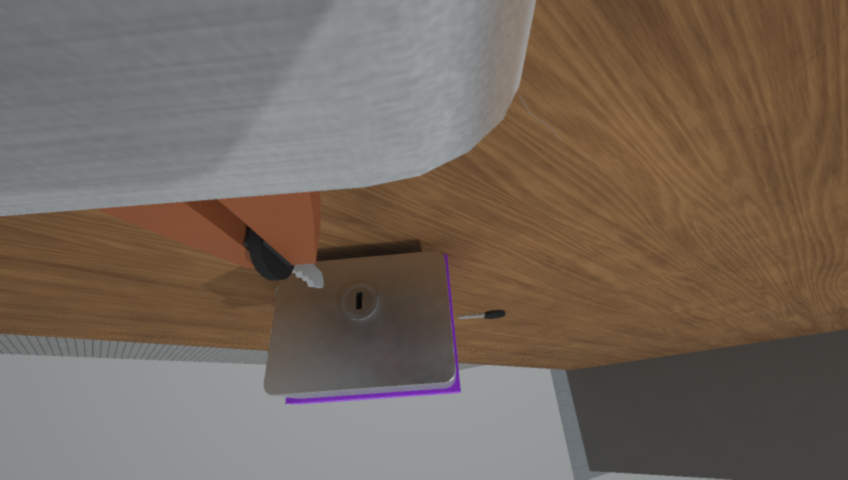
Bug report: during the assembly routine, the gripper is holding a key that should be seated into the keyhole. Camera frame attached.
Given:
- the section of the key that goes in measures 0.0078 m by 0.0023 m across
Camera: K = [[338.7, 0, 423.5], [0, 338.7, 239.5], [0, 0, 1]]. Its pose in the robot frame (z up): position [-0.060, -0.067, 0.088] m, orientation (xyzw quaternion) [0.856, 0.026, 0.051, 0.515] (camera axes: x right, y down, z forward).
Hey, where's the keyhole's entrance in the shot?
(359, 300)
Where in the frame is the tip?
(320, 284)
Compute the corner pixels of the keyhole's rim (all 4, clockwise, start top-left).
(356, 292), (362, 292), (362, 309), (355, 309)
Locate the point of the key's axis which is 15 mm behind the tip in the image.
(304, 270)
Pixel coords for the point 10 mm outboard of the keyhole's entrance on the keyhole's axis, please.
(353, 294)
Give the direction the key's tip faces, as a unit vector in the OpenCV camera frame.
[0.09, 0.45, 0.89]
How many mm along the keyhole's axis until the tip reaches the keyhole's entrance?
37.8 mm
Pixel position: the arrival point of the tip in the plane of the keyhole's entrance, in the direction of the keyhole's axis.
(348, 311)
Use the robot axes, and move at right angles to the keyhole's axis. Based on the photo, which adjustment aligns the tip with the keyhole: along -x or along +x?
+x
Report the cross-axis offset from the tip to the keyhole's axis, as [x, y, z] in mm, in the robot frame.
[5.2, 0.9, -5.1]
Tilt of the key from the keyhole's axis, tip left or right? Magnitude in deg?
Right, 1°
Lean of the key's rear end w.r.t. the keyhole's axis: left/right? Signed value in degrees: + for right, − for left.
-1
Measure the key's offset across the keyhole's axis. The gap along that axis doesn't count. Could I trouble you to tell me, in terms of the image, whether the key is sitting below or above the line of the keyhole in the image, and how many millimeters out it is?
Below, 5.4 mm
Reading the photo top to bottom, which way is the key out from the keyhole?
Toward the bottom
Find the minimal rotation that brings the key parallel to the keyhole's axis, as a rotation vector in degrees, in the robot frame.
[0, 0, -1]
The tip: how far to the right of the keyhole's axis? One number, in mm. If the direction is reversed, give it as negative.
-5.0
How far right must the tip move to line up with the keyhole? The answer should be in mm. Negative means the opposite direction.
5.0
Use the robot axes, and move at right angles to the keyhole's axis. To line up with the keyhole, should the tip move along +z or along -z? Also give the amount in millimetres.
-z, 5.1 mm
